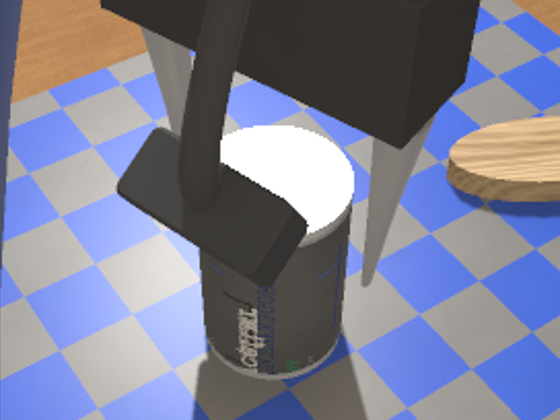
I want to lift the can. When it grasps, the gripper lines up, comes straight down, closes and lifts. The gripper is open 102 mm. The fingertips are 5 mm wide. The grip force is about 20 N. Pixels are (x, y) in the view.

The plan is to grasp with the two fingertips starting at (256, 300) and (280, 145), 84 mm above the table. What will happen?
It's held firmly, and lifts cleanly.
